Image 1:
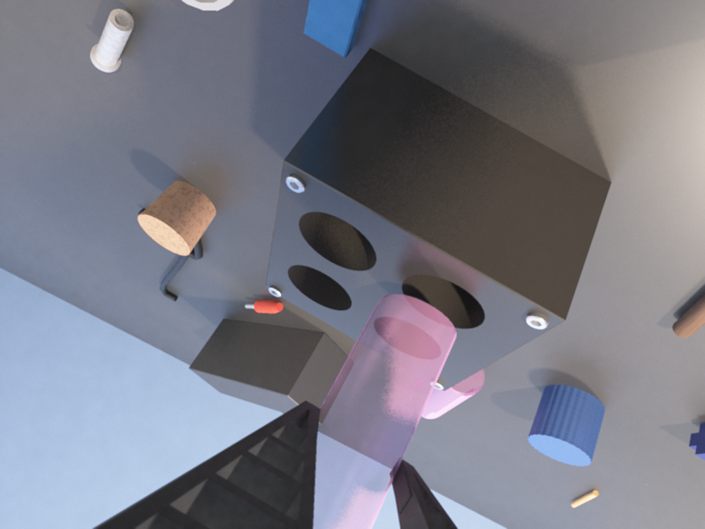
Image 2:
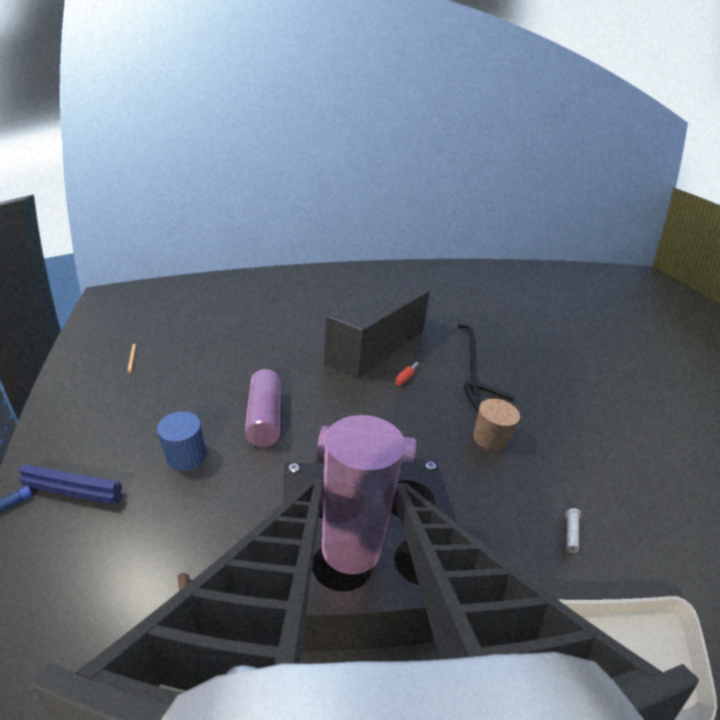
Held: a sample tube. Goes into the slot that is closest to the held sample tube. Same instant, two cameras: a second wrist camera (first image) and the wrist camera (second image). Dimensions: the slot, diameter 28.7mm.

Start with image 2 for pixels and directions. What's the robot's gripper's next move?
Move the sample tube 3.5 mm left and 5.4 mm toward the camera. Then push it straight in.
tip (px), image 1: (417, 317)
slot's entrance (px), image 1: (442, 302)
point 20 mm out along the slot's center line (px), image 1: (417, 354)
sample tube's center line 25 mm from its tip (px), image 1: (385, 383)
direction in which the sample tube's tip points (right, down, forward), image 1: [0.45, -0.76, 0.46]
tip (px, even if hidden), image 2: (351, 549)
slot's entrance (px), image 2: (342, 565)
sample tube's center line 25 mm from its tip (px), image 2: (355, 519)
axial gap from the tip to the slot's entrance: 6.7 mm
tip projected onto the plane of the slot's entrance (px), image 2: (350, 556)
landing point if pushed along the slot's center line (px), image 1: (425, 301)
